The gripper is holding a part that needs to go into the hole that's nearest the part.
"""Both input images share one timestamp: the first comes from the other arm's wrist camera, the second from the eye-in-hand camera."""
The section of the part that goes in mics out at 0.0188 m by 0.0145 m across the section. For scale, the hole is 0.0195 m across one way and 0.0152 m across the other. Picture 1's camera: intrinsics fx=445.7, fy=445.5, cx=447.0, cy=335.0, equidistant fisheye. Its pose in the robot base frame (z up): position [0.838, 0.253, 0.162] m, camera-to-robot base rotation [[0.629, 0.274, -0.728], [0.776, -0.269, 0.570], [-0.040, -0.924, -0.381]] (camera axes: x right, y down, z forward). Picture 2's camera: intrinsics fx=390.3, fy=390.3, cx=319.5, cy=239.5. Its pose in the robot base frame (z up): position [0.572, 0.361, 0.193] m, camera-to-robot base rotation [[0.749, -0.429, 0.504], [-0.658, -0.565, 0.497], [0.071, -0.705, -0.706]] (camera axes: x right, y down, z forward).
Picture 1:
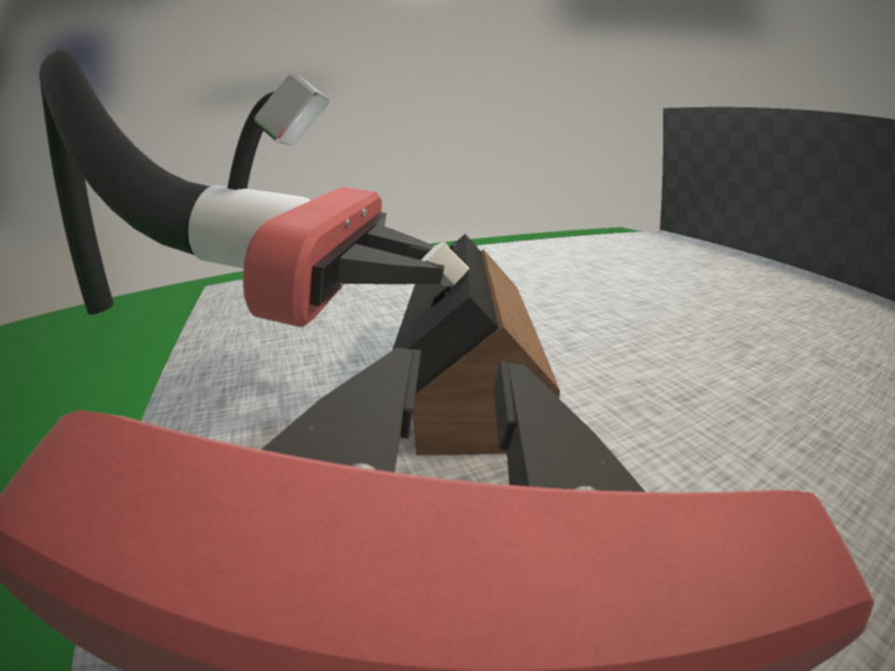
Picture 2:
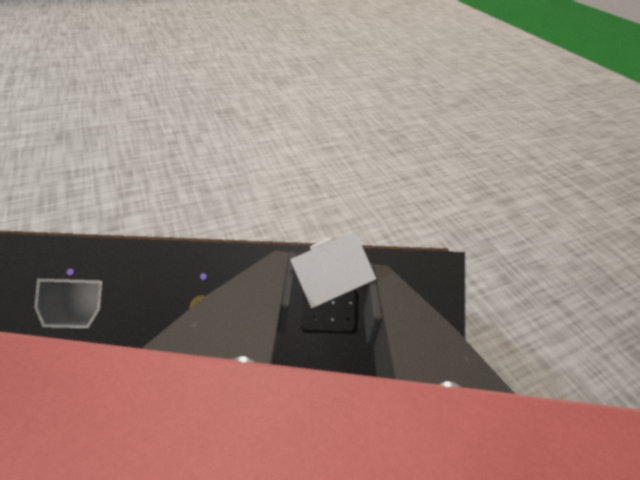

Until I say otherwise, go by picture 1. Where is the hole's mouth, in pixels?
(440, 296)
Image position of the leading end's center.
(456, 277)
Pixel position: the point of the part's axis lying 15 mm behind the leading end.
(439, 260)
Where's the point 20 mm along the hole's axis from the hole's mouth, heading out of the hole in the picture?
(418, 272)
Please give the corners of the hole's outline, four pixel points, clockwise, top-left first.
(432, 299), (450, 284), (449, 293), (430, 309)
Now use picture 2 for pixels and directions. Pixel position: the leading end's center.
(325, 268)
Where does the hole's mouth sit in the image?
(330, 311)
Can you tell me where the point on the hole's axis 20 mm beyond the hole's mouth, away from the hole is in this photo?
(336, 317)
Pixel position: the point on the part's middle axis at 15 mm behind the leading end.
(330, 268)
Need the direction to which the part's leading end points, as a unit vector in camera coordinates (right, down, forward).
[-0.09, 0.06, 0.99]
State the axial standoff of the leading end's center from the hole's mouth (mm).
2
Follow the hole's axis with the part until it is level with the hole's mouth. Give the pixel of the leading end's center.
(325, 268)
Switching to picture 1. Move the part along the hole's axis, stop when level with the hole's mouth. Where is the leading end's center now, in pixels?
(458, 280)
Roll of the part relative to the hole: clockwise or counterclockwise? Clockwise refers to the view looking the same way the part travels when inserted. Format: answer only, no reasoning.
counterclockwise
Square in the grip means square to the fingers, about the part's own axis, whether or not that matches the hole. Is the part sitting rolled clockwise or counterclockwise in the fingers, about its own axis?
counterclockwise
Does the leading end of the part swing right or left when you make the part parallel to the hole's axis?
left
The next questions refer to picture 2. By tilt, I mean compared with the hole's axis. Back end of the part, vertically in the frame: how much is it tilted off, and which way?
2°, down
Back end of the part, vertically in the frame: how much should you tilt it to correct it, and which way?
2°, up
